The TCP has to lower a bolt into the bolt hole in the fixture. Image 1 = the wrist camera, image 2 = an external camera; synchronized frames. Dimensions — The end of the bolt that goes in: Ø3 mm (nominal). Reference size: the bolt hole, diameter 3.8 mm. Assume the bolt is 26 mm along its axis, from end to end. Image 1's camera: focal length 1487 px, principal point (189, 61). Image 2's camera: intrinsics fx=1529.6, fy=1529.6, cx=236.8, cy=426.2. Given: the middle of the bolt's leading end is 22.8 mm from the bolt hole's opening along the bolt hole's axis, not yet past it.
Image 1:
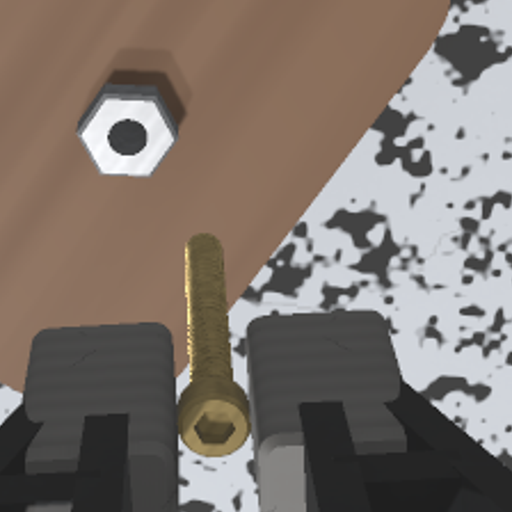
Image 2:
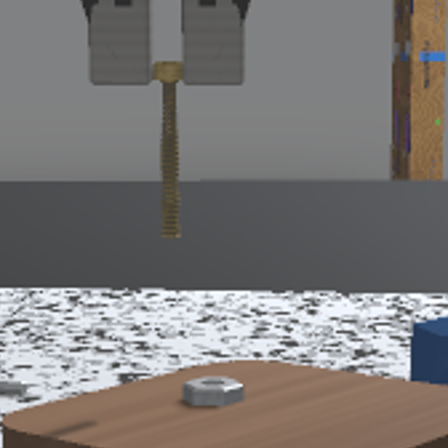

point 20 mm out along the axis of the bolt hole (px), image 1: (125, 237)
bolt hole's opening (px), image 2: (212, 382)
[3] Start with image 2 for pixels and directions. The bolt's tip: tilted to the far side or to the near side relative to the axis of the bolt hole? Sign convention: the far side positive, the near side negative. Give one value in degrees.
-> 2.7
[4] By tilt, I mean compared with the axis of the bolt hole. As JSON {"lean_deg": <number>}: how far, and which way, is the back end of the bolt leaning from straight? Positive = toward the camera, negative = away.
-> {"lean_deg": 2.7}
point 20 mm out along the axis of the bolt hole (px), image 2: (211, 255)
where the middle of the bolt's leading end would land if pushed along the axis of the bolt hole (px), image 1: (194, 133)
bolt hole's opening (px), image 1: (127, 137)
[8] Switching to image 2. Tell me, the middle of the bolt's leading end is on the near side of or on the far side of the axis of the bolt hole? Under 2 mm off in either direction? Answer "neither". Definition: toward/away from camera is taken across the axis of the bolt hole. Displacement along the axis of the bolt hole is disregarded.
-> neither
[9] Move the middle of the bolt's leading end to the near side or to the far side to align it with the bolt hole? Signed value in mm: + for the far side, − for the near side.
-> -0.4
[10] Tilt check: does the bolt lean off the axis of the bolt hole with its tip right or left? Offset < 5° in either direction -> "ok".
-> ok
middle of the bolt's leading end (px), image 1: (203, 248)
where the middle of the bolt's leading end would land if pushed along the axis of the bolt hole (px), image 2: (173, 382)
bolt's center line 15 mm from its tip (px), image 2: (169, 137)
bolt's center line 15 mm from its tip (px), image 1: (209, 341)
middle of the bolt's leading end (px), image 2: (170, 236)
